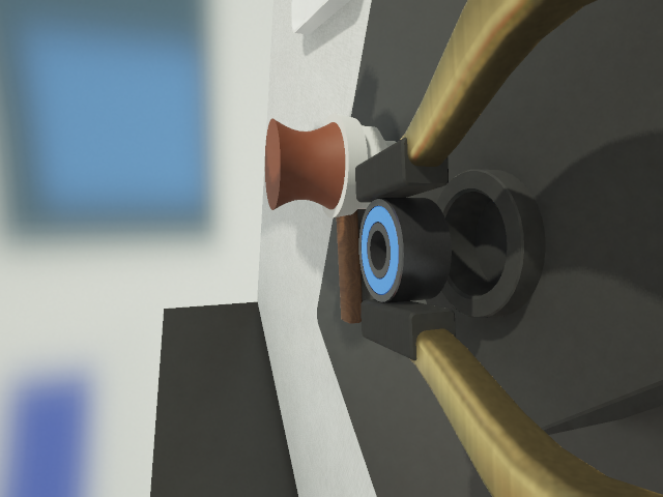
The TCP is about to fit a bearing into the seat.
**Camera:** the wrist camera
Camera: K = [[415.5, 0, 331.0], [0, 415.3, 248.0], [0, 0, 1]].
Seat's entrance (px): [467, 244]
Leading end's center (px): [422, 248]
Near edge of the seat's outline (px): [504, 242]
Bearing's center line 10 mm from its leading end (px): [385, 250]
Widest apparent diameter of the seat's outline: 105 px
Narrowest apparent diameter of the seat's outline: 65 px
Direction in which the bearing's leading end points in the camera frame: [0.95, -0.03, 0.31]
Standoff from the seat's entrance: 11 mm
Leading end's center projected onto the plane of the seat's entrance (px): [459, 247]
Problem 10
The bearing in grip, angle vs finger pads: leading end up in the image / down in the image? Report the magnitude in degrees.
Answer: 0.0°
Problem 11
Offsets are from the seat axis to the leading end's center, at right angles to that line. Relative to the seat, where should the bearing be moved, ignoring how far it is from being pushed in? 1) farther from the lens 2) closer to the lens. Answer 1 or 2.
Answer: 2
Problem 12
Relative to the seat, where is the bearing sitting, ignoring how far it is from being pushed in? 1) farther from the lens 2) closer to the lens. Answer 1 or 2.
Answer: 1
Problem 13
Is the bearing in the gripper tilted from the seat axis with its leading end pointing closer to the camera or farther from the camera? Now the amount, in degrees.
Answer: 0.0°
